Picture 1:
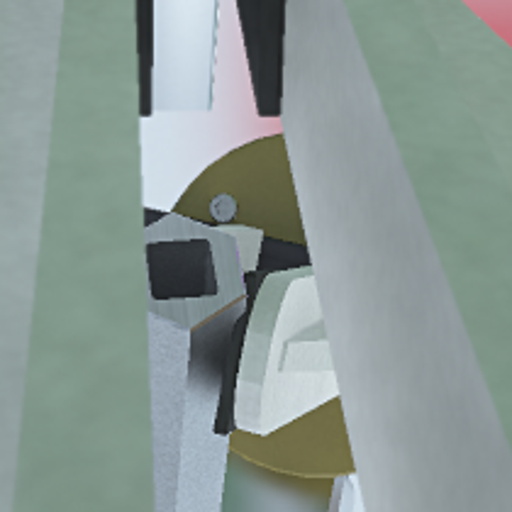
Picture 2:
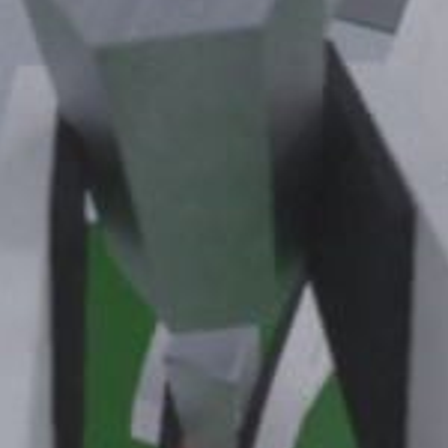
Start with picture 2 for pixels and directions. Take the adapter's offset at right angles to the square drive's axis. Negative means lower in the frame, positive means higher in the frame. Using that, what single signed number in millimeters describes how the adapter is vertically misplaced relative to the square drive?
-0.9 mm
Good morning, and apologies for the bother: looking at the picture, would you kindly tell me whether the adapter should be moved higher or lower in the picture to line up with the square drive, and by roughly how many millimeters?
Higher, by 0.9 mm
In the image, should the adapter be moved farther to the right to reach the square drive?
No
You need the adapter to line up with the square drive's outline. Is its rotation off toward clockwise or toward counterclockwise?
It's off toward clockwise.
